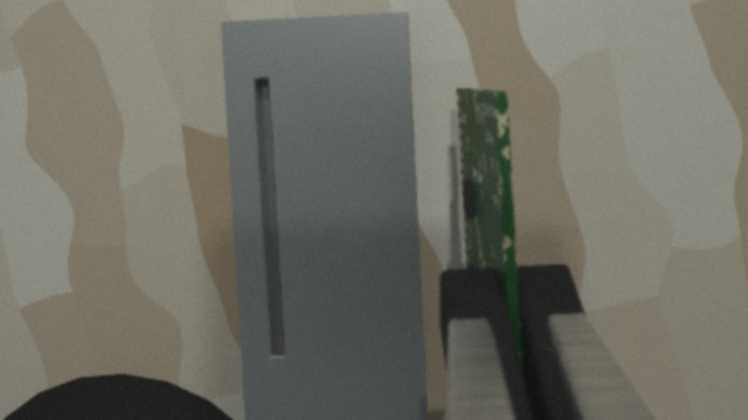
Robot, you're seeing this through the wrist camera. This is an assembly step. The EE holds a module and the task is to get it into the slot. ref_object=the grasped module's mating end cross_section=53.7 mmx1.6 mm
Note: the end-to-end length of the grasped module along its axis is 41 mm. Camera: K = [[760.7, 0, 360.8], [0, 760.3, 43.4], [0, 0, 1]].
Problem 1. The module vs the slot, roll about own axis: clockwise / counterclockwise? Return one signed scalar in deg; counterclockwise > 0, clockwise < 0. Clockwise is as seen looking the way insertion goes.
0
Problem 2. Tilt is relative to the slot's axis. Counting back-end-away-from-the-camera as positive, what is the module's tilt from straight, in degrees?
-6 degrees
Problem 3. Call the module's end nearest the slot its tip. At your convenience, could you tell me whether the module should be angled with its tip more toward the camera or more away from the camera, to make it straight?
Toward
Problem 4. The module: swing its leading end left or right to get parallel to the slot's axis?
Right
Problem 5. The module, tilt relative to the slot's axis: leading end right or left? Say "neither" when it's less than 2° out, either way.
Left
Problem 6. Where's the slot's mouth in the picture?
(269, 219)
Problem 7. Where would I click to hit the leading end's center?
(468, 238)
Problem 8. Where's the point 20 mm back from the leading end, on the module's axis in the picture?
(486, 266)
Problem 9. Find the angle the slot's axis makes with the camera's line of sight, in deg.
19
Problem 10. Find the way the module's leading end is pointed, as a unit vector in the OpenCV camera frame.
[0.01, 0.05, 1.00]
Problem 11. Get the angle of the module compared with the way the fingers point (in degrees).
32
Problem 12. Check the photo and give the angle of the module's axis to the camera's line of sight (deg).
14
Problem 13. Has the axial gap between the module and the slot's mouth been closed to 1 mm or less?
No
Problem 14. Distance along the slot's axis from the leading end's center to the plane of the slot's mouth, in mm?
9.2 mm
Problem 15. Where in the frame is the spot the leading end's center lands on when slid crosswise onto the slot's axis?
(259, 233)
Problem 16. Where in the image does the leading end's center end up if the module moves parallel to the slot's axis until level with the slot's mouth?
(465, 224)
